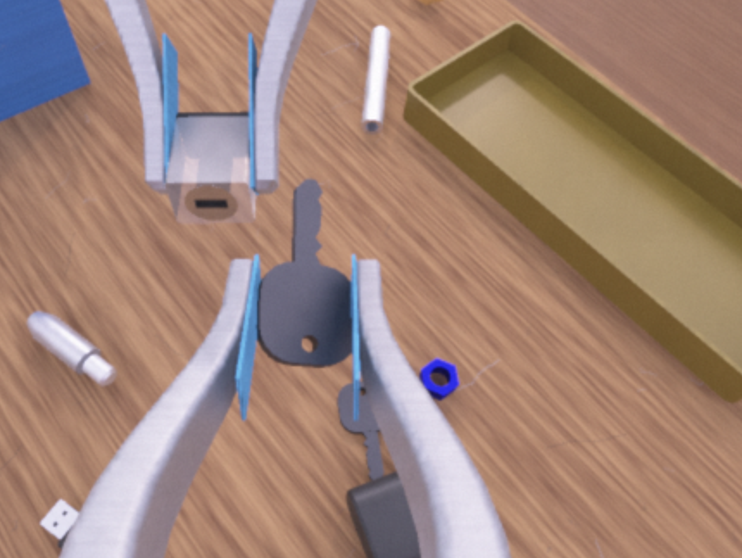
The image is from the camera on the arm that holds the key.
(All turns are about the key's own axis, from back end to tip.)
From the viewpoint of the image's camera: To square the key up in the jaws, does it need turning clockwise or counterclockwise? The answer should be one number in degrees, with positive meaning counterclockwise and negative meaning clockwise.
21
